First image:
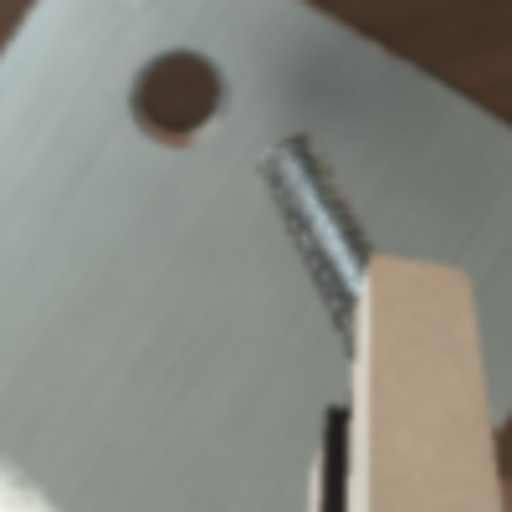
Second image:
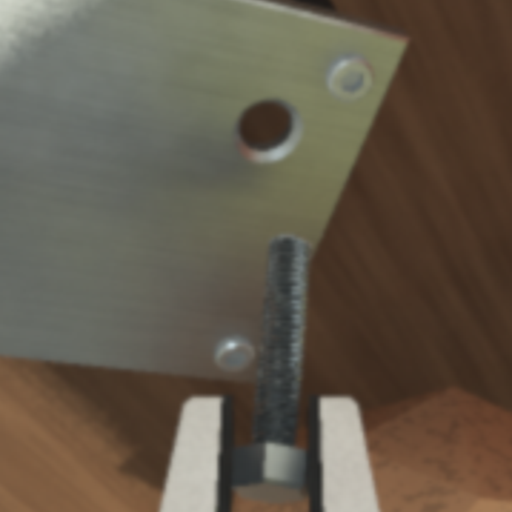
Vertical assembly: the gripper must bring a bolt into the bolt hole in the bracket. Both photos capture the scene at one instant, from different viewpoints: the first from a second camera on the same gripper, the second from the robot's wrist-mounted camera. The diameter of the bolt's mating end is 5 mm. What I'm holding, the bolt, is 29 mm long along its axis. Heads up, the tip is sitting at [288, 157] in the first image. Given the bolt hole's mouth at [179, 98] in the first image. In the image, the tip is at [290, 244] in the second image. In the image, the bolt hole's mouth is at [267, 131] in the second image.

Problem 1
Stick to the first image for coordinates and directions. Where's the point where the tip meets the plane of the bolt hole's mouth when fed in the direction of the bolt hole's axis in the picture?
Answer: [290, 116]
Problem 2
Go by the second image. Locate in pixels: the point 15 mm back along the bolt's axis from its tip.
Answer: [279, 366]
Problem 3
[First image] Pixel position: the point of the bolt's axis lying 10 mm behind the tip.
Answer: [334, 248]
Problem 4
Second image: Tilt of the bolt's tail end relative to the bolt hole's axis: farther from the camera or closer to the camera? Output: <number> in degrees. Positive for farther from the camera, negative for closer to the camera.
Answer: +20
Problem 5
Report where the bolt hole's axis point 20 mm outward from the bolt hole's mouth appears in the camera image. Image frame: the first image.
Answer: [160, 191]
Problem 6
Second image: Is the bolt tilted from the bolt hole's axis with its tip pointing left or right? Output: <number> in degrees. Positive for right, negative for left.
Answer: +24
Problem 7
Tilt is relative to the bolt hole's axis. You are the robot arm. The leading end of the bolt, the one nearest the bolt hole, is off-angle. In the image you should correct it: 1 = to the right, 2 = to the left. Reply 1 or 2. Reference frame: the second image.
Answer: 2
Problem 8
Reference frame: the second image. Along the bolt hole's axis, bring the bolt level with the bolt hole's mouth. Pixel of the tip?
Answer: [271, 197]
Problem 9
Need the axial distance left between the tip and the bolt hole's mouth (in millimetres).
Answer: 9
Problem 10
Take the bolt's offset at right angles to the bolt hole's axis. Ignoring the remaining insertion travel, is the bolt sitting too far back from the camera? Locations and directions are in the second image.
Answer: Yes.
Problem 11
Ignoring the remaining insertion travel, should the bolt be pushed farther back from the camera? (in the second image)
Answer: No.
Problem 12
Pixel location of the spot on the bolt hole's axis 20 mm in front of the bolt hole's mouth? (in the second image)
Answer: [311, 234]
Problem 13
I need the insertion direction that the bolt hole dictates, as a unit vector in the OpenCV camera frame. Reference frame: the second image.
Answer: [-0.23, -0.69, 0.68]
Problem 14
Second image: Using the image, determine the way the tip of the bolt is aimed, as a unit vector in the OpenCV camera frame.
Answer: [0.08, -0.94, 0.33]
